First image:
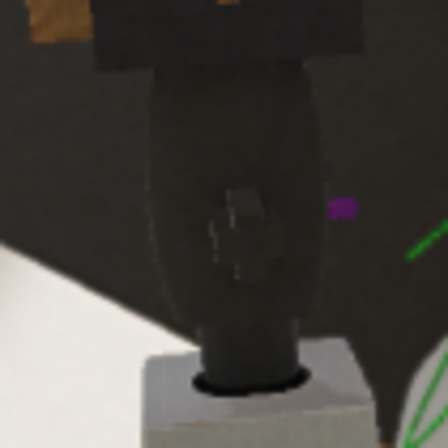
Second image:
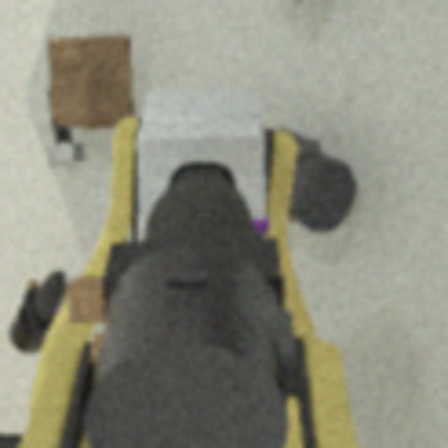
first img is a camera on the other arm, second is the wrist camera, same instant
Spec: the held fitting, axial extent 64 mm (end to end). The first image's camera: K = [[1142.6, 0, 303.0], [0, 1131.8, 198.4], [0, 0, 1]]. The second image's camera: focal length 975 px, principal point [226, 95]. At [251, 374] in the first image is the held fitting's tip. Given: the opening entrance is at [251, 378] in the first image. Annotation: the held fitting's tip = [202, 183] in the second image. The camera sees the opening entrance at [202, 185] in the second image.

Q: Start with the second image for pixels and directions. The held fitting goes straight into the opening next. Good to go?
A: Yes. It's lined up and straight, so slide it straight in.
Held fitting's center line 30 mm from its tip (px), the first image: [229, 75]
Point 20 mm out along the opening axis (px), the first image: [238, 182]
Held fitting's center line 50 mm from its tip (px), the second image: [191, 352]
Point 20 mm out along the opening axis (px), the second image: [199, 240]
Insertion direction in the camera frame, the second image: [0.00, -0.34, 0.94]
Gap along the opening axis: 0.2 mm
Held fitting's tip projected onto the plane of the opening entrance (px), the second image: [202, 182]
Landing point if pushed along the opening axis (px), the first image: [251, 376]
